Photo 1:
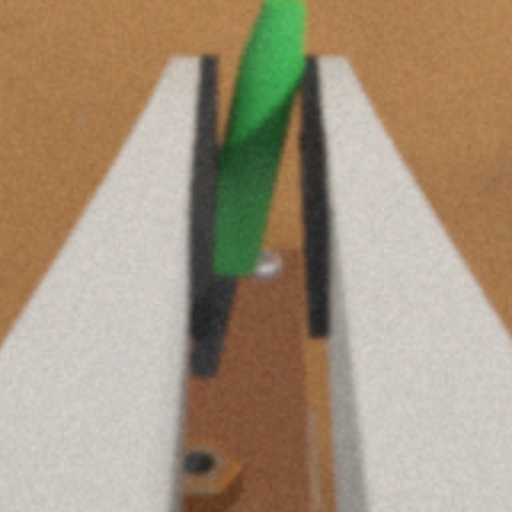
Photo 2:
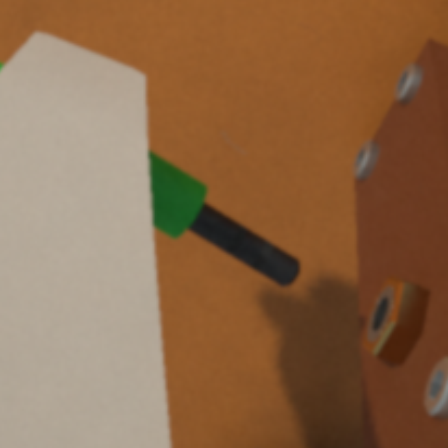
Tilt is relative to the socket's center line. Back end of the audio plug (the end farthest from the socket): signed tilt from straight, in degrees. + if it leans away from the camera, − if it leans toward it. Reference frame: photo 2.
-6°
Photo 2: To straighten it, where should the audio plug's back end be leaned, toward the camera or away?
It should be leaned away from the camera.
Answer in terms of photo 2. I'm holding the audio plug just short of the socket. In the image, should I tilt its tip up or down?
Up
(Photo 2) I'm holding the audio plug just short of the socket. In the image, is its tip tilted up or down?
Down
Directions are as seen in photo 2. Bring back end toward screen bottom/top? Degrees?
Toward screen bottom, 10°
